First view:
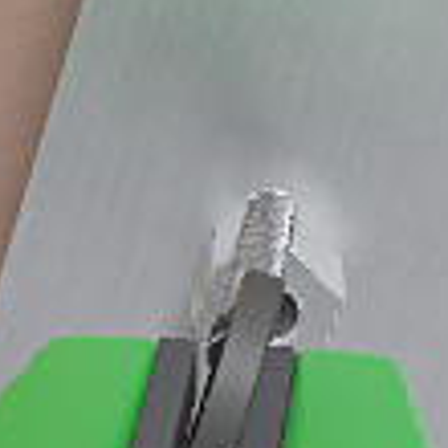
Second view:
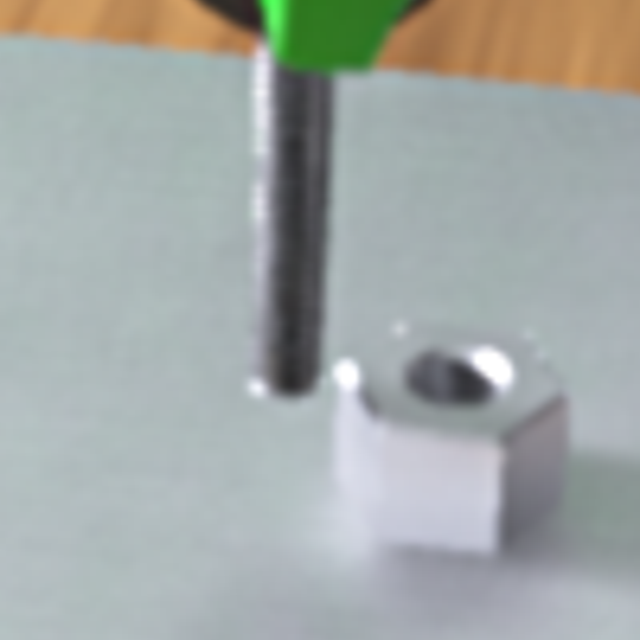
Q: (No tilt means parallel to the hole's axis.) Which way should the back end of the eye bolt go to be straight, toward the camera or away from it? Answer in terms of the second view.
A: Away from the camera, by 5°.

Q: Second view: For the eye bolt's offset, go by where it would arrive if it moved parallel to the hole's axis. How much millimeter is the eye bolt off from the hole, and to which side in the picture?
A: 9 mm to the left

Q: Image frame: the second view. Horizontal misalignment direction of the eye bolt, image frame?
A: left

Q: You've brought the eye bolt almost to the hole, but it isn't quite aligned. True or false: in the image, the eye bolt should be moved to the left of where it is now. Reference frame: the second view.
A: False

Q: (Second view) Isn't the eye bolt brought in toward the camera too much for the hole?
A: Yes

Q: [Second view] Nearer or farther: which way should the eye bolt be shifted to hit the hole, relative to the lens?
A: Farther

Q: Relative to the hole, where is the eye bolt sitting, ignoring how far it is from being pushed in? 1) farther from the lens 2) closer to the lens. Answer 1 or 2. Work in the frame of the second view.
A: 2
